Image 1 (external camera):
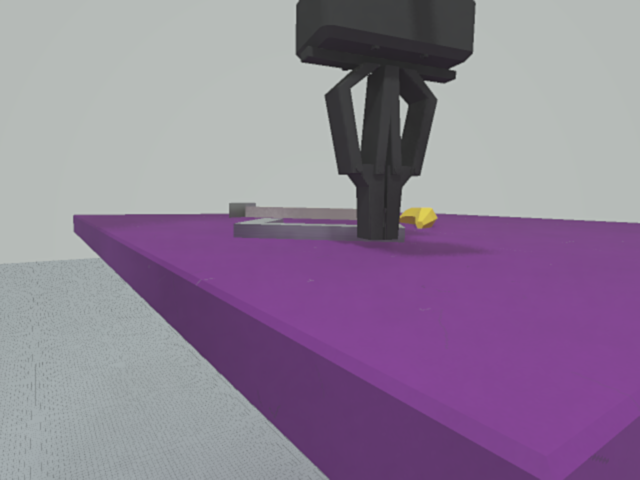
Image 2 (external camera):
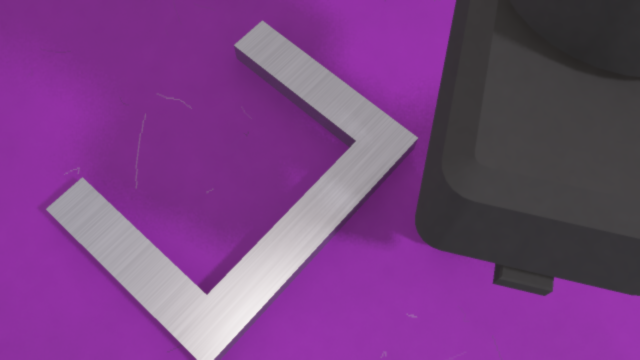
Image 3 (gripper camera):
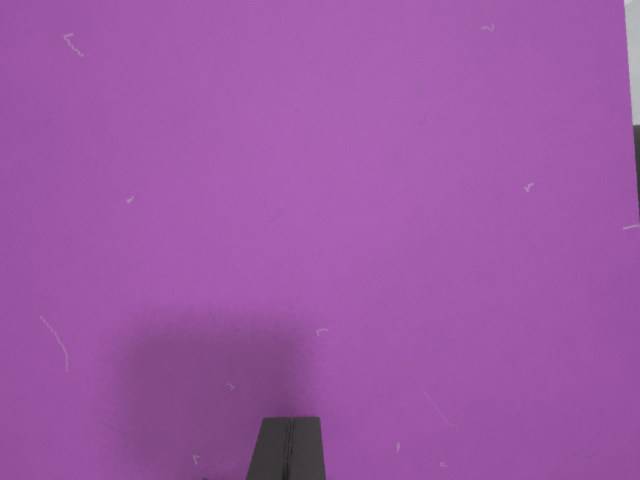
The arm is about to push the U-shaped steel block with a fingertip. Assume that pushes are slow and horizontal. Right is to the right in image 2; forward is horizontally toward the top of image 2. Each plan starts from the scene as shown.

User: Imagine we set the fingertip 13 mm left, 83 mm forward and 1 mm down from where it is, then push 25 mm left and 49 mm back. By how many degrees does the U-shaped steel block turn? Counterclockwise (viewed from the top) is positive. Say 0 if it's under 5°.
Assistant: -8

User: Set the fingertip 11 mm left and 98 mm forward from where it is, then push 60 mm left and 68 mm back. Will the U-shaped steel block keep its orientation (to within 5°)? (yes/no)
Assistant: yes

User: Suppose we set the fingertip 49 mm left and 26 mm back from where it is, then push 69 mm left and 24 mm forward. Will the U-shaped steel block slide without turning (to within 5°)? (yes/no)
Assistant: no

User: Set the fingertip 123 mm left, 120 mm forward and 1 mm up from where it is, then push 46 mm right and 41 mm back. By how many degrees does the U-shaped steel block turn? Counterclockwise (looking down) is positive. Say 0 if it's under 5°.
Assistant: -15

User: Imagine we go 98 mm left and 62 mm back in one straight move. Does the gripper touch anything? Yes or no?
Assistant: Yes

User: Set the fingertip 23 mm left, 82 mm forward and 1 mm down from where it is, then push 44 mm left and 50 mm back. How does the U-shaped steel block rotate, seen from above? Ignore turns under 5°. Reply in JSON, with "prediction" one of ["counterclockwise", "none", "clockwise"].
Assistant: {"prediction": "none"}

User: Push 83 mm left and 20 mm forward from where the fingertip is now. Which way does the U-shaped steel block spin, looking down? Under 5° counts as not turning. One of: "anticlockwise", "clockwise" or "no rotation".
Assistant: anticlockwise

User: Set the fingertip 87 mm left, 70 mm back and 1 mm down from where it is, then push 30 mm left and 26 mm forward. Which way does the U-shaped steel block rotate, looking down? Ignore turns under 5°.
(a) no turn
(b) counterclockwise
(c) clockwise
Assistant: c

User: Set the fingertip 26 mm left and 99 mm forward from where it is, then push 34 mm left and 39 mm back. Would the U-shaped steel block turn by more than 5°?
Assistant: No

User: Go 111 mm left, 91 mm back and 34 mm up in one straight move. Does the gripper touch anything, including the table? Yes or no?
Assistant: No

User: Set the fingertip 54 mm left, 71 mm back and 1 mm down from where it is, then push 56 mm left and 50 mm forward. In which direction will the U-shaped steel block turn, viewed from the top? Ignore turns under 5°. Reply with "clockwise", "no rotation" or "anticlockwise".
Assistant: clockwise

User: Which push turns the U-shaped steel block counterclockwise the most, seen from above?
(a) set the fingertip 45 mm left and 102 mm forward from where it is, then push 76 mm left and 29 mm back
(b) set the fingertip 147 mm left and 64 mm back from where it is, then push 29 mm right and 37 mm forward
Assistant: (a)
